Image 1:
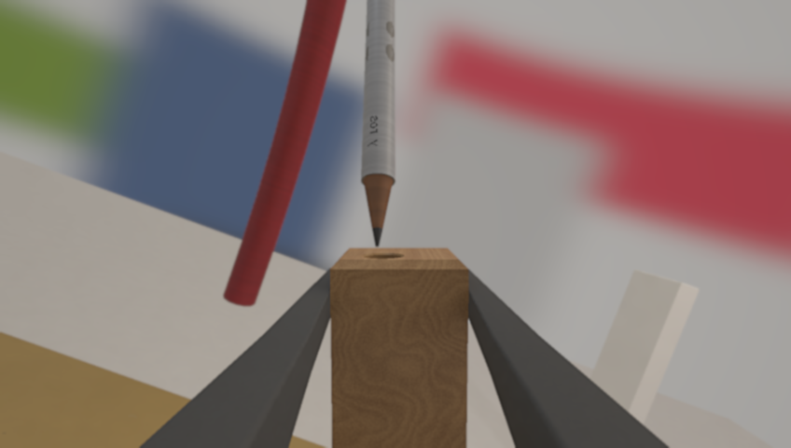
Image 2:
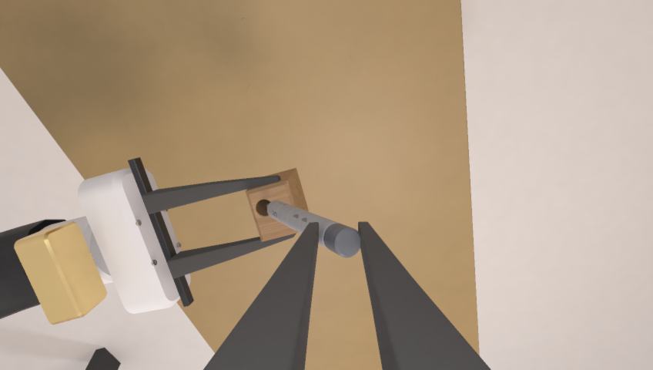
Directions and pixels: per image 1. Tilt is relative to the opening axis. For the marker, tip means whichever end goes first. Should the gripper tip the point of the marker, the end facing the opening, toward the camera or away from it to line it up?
Away from it

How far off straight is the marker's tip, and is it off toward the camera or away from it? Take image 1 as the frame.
26°, toward the camera

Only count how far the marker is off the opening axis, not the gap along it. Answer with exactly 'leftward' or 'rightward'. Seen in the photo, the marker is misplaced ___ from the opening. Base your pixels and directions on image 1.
leftward

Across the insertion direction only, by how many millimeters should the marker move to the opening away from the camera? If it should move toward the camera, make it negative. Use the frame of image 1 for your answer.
-3 mm

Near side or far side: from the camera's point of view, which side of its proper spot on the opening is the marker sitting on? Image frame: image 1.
Far side

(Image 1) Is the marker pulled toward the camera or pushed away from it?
pushed
